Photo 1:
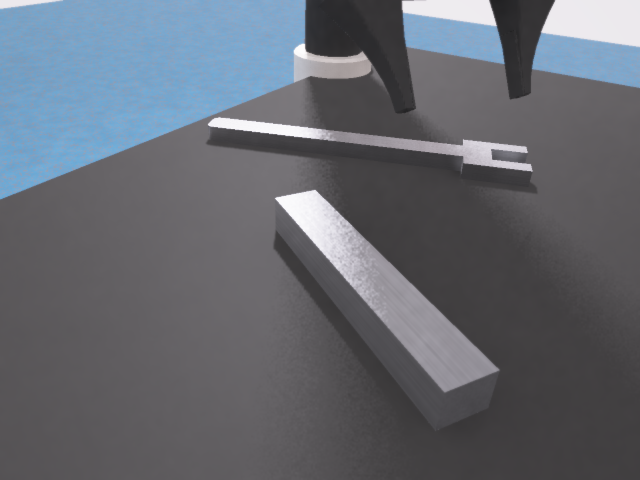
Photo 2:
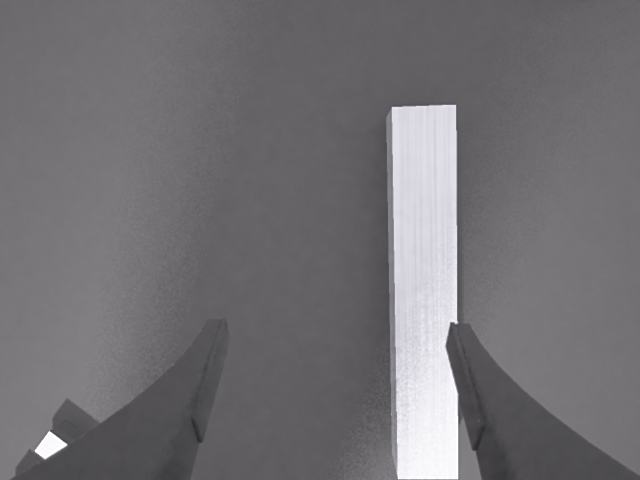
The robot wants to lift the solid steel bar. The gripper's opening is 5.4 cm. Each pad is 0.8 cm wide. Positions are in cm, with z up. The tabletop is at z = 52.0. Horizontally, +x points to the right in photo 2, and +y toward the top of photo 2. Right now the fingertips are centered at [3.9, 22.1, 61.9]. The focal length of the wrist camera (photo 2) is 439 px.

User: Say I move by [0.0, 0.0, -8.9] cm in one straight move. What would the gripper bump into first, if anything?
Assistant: The solid steel bar
